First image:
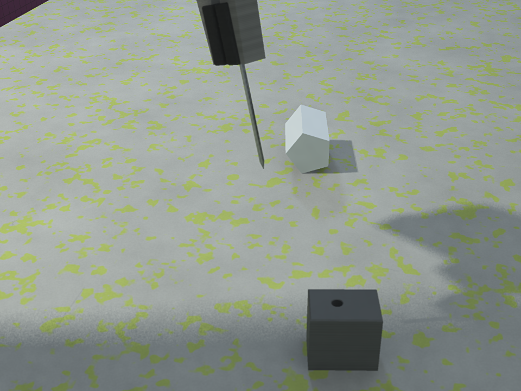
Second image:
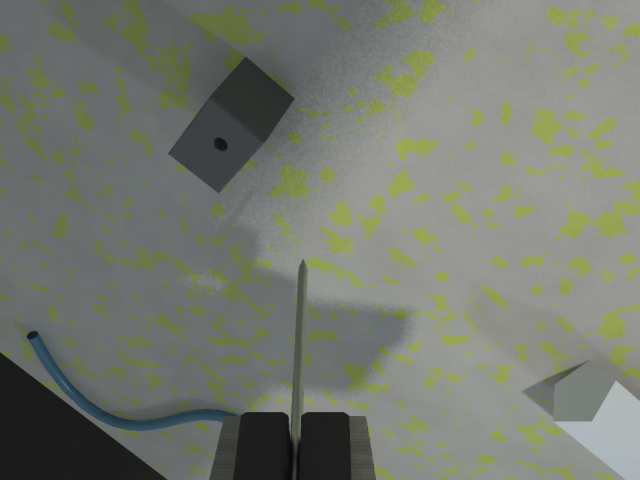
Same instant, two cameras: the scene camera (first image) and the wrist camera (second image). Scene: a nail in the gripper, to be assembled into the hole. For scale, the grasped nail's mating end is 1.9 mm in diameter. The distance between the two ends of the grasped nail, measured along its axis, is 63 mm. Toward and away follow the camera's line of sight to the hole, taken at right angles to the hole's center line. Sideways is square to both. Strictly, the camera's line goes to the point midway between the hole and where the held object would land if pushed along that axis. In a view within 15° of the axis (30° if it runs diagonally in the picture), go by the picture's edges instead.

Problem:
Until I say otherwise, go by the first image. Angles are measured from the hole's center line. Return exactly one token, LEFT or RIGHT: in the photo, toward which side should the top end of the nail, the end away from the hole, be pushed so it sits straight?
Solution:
RIGHT

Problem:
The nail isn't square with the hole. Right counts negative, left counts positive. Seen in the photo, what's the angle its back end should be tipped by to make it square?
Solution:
-12°

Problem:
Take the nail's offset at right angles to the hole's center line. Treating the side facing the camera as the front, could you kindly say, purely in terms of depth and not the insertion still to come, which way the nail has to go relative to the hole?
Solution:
Toward the front

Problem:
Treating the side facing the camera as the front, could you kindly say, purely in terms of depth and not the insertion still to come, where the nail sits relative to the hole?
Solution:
Behind it

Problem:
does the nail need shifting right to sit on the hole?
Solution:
yes

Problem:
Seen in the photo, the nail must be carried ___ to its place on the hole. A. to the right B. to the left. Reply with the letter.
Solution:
A

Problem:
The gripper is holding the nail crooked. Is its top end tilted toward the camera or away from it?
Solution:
away

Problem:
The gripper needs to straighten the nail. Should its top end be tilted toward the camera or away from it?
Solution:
toward

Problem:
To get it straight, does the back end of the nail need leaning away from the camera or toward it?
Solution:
Toward the camera
